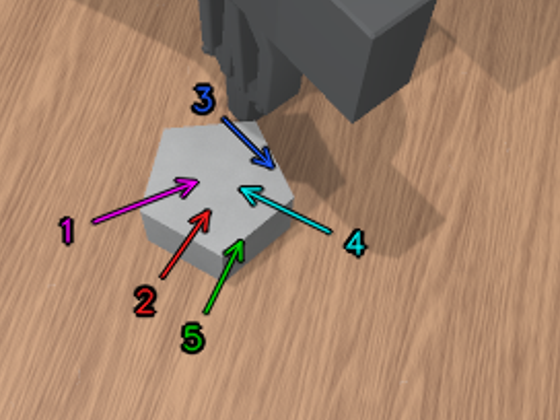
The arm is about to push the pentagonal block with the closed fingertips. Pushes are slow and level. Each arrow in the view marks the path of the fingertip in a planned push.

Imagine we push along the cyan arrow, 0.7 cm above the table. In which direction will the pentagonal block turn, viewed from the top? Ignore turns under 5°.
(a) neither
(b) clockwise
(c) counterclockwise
c
